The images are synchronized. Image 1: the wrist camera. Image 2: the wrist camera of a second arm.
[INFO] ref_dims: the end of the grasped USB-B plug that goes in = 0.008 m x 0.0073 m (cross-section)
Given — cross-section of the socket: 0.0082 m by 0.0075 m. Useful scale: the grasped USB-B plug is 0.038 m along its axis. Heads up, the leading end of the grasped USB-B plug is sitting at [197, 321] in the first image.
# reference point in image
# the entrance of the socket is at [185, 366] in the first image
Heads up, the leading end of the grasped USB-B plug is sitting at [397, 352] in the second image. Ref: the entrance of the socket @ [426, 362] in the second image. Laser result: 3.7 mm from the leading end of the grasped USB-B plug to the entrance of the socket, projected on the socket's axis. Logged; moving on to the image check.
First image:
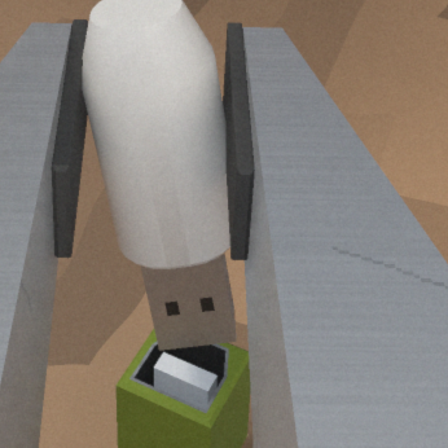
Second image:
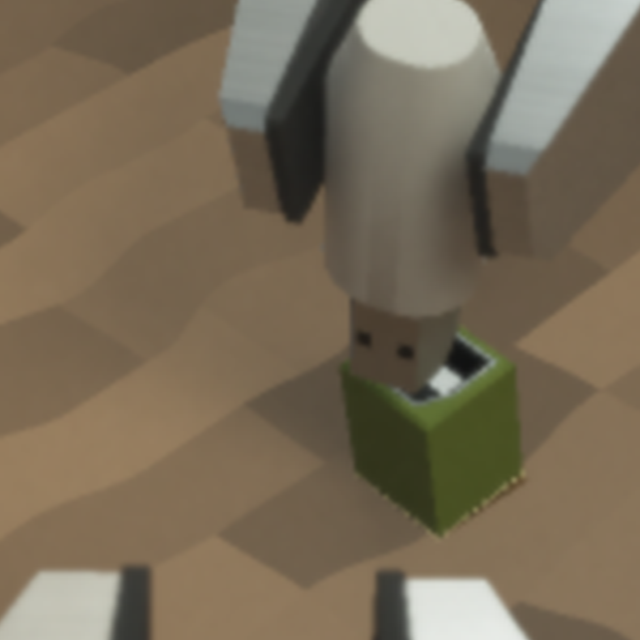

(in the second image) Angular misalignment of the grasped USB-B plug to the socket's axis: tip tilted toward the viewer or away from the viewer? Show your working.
If it were straight, the grasped USB-B plug would be seen about 44° from end-on
It's seen about 36° from end-on
Its tail end leans 44 - 36 = 8° toward the viewer, so its tip points away from the viewer
=> Away

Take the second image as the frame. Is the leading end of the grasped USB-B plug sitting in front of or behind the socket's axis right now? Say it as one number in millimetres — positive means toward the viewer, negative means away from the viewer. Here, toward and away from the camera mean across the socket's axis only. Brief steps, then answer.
The second image: tip at [397, 352], socket at [426, 362]
The first image: tip at [197, 321], socket at [185, 366]
Let g be the gap along the axis, d the offset away from the second image's camera, and s the offset to the right in the second image
s ≈ -2.3 mm
In the second image it looks 1.1 mm out along the axis: 0.69 g + 0.73 d + 0.01 s = 1.1
In the first image it looks 4.5 mm out along the axis: 0.62 g - 0.71 d - 0.34 s = 4.5
Solving: g = 3.7 mm, d = -2.0 mm
=> +2.0

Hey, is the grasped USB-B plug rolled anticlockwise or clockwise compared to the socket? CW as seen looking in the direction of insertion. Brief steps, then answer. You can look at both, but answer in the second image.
Across its tip, its midline runs from [352, 337] to [443, 366]
Matched to the socket, that would run from [364, 322] to [430, 382]
So it's rolled about 27° anticlockwise
=> Anticlockwise

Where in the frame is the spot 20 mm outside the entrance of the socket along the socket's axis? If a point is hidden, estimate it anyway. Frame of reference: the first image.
[188, 229]

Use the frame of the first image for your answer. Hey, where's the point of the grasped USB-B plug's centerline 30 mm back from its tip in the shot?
[151, 85]

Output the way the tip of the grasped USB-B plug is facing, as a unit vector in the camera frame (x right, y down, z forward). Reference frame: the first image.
[0.14, 0.88, 0.45]

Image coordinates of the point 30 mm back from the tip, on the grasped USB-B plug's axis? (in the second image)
[414, 108]

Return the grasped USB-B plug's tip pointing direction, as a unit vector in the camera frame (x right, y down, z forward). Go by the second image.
[-0.02, 0.56, 0.83]

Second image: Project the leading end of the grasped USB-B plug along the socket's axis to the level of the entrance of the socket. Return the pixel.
[401, 382]

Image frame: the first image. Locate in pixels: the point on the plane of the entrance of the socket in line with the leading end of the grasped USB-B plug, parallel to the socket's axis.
[197, 344]

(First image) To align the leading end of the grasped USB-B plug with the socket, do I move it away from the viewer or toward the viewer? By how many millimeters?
Toward, 2.8 mm

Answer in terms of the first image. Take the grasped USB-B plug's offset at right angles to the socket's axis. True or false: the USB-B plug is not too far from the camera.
False
